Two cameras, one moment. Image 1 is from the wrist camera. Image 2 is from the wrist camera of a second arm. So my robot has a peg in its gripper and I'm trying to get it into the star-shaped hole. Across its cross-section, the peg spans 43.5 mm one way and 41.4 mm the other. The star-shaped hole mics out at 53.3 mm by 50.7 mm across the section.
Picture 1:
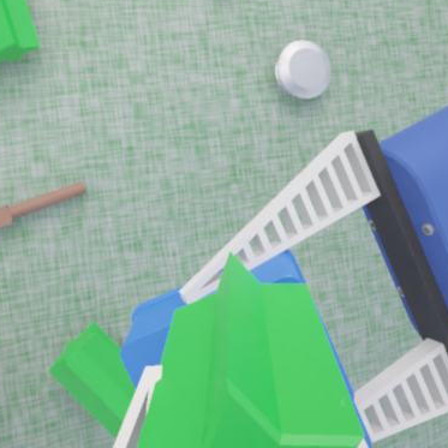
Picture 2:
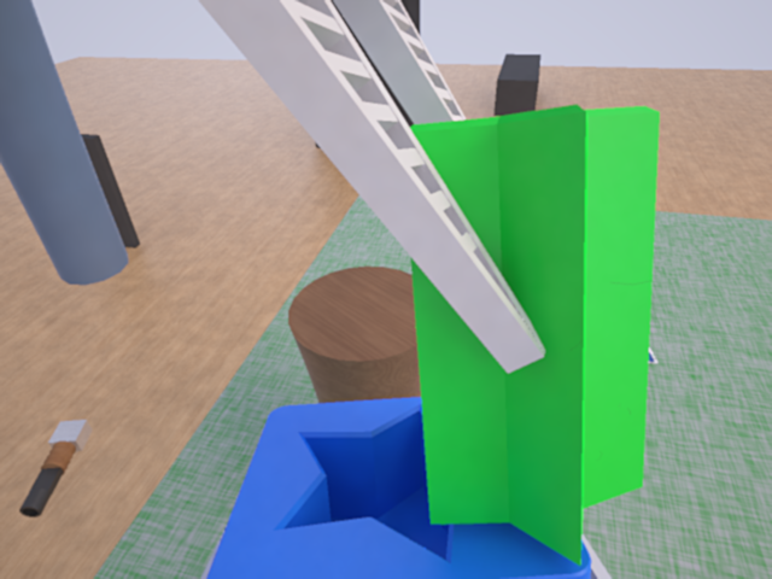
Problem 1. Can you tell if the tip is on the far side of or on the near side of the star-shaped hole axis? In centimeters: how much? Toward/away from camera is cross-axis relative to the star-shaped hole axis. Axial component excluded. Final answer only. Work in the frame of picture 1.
Near side, 3.0 cm
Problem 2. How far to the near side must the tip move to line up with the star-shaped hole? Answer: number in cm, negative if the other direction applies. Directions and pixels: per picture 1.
-3.0
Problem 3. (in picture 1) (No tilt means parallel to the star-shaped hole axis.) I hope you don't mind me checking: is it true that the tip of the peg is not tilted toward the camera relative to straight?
No
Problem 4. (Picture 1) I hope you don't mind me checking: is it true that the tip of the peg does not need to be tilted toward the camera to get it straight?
Yes
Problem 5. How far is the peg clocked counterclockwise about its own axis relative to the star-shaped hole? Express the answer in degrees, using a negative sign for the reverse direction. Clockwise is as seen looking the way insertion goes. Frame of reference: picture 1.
-11
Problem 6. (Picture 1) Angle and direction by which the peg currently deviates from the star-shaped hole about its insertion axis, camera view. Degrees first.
11° clockwise
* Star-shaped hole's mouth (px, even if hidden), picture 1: [246, 400]
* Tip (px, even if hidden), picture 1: [244, 315]
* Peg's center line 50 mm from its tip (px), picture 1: [249, 412]
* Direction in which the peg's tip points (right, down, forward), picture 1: [0.04, -0.13, 0.99]
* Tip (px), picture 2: [524, 487]
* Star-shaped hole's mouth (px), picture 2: [392, 467]
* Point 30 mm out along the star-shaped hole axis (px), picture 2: [384, 347]
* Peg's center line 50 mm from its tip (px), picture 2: [520, 253]
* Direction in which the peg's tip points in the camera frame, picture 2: [0.09, 0.97, 0.25]
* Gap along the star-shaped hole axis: 0.1 cm
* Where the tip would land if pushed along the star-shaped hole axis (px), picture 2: [524, 492]
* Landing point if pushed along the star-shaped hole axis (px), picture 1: [244, 314]
